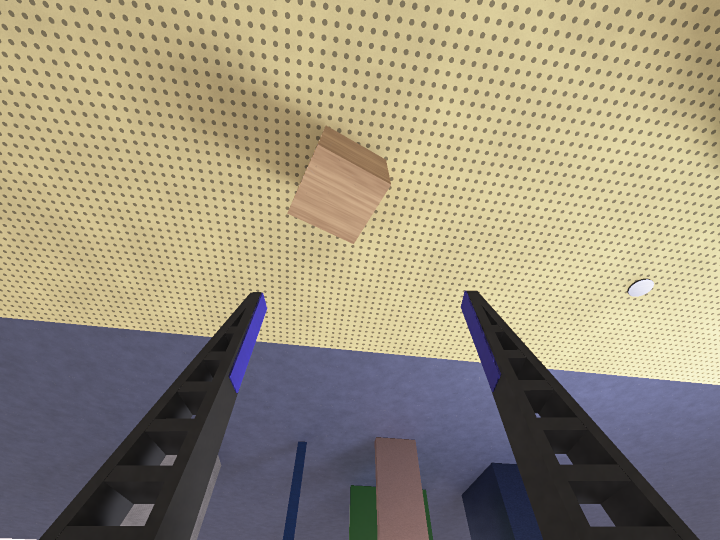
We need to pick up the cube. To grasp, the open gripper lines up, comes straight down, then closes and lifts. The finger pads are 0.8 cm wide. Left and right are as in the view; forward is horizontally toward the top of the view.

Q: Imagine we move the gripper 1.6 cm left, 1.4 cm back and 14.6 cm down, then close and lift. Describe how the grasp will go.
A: It's held firmly, and lifts cleanly.

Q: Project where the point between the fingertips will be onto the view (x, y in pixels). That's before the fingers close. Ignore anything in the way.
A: (341, 186)

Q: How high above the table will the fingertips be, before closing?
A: 2.9 cm

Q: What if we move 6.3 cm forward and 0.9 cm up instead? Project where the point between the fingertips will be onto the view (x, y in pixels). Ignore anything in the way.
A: (365, 122)

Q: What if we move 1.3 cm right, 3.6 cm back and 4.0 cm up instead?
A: (401, 456)

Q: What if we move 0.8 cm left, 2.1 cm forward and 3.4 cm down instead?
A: (344, 209)

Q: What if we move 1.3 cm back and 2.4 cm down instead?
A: (363, 285)
